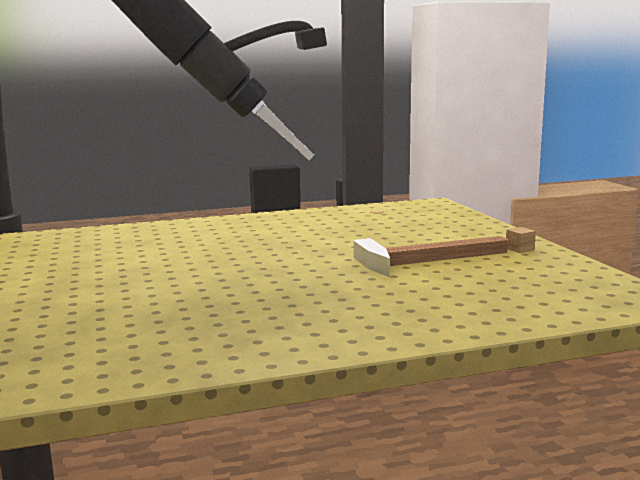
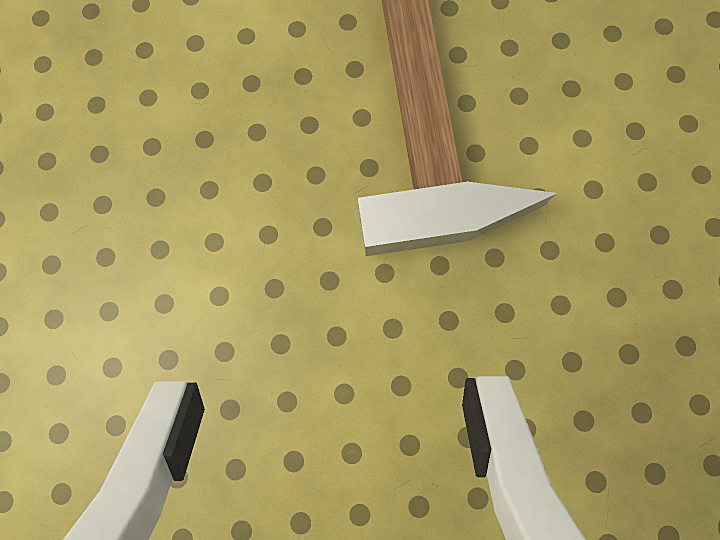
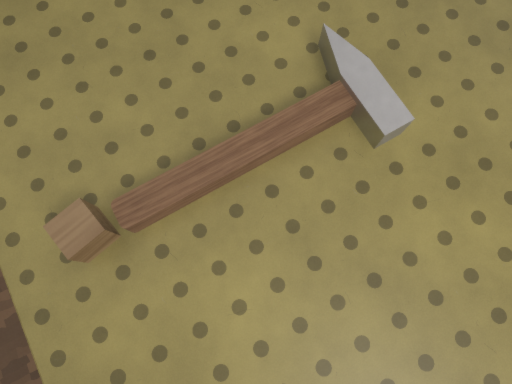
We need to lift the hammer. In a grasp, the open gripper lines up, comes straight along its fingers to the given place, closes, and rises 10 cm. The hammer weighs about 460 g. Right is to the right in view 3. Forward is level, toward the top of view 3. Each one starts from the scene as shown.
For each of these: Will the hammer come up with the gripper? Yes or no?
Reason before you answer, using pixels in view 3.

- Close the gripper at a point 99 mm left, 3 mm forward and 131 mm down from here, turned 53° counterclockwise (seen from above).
Open fingertips: (313, 89) and (401, 109)
Their height above the table: 19 mm
Way in: a finger hits the hammer at (404, 106).
Answer: No

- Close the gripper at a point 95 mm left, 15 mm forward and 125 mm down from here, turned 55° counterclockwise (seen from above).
Open fingertips: (319, 71) and (408, 88)
Their height above the table: 25 mm
Way in: clear.
The fingers overlap it by 6 mm from their tips.
They meet a corner or a slope.
That's too steep for friction to hold.
Answer: No
